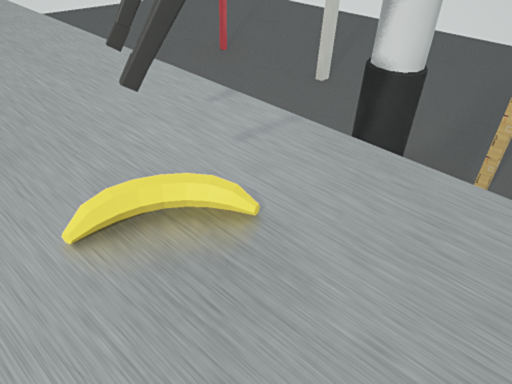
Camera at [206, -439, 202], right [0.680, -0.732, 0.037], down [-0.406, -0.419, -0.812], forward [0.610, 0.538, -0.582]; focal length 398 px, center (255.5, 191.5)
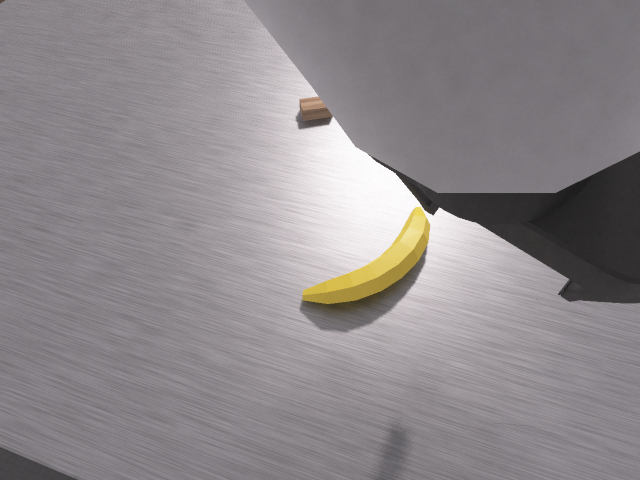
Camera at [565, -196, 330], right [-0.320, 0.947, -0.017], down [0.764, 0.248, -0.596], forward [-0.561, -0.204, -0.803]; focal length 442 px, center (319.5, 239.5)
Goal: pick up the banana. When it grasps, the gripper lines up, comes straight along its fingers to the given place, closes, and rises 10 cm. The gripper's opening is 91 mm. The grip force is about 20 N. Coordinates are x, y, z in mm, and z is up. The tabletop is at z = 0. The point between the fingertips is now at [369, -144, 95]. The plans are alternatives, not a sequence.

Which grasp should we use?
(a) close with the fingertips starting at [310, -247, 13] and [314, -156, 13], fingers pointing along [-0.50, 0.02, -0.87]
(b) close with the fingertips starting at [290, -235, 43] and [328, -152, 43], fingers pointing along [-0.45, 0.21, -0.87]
(a)

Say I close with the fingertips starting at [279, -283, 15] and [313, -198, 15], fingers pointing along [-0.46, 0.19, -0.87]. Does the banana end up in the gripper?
No

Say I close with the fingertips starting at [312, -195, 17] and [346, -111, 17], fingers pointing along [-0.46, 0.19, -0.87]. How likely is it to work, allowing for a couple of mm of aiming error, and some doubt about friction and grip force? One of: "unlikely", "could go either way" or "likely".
unlikely

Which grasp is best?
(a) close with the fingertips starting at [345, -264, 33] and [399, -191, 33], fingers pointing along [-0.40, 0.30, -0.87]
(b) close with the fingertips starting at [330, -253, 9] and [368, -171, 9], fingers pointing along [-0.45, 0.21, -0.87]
(b)
